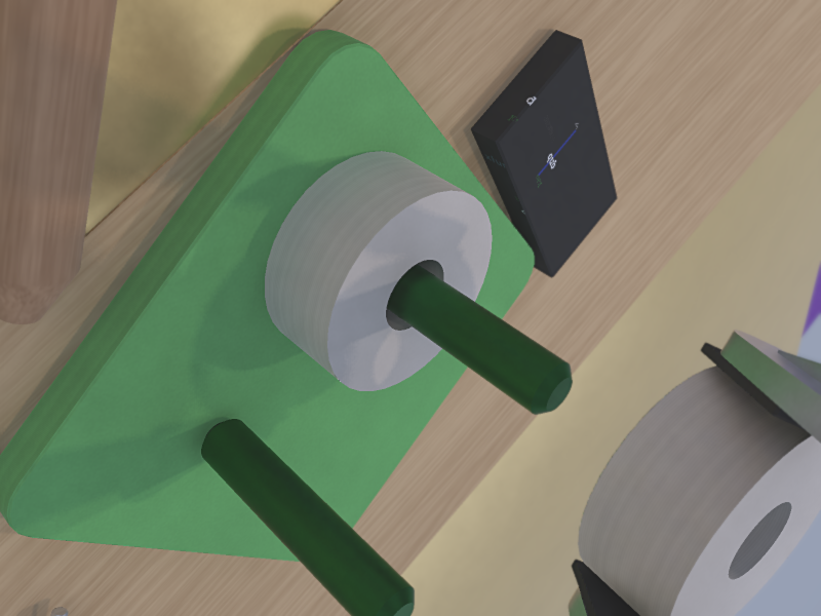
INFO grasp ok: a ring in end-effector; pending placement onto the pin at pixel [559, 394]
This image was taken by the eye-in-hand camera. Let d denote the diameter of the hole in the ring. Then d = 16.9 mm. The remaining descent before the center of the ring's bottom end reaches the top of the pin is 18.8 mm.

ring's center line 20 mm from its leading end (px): [757, 538]
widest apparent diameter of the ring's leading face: 249 px
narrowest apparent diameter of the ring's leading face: 93 px
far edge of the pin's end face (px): [565, 398]
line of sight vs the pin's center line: 70°
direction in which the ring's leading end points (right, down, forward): [-0.59, -0.47, 0.66]
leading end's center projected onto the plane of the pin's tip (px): [586, 414]
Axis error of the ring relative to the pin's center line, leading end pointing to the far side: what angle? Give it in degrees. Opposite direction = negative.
9
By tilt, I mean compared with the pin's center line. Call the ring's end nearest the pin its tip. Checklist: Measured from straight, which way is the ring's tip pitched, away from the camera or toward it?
The tip is pitched 9° away from the camera.
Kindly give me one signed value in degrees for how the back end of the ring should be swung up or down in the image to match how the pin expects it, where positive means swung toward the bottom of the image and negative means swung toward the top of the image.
-3°
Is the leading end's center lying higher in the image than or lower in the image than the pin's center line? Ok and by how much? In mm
0 mm
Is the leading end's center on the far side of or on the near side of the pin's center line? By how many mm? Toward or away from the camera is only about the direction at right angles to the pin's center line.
far side, 19 mm
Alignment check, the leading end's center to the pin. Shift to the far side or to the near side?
near side
